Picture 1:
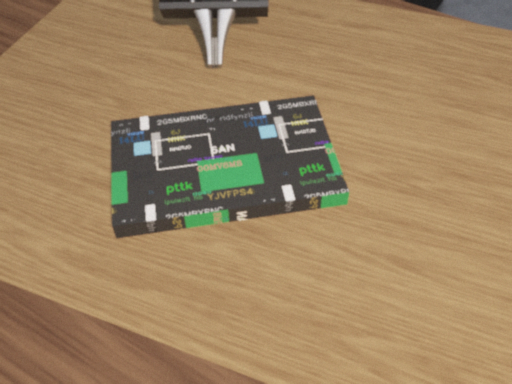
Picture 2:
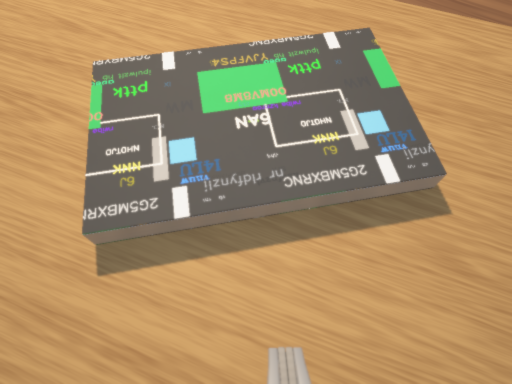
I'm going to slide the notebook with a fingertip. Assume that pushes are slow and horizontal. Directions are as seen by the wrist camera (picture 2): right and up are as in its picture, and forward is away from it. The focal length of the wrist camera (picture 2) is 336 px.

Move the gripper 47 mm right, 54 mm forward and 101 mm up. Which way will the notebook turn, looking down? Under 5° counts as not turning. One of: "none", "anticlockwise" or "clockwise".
anticlockwise
